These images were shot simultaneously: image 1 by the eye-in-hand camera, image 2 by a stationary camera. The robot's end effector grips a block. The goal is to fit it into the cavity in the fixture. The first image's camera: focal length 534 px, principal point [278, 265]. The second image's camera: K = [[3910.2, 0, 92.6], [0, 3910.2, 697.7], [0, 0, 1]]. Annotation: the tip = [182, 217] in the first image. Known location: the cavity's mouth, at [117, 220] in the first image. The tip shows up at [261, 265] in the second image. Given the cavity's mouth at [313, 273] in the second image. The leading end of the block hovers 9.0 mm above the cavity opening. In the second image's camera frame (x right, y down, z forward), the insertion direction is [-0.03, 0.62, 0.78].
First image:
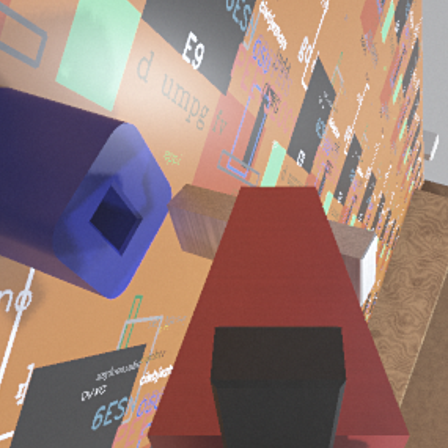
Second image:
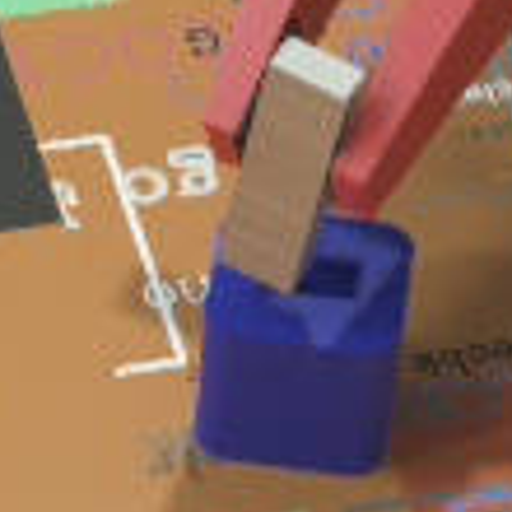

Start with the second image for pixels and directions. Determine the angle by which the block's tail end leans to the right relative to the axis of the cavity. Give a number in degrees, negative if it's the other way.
8
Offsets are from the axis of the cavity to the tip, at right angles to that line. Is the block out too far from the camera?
No
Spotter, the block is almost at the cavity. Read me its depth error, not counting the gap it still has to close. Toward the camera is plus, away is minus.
+8.3 mm
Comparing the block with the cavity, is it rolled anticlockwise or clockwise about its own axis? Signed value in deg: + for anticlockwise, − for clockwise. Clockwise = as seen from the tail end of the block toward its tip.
-19
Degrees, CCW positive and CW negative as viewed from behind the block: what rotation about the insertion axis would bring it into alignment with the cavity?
19°
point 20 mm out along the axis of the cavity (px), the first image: [198, 249]
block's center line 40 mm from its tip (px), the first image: [342, 263]
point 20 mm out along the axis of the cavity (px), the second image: [322, 188]
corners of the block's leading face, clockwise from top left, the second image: [234, 233], [308, 269], [288, 297], [213, 260]
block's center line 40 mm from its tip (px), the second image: [311, 92]
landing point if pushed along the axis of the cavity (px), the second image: [257, 302]
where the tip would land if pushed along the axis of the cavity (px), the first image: [149, 206]
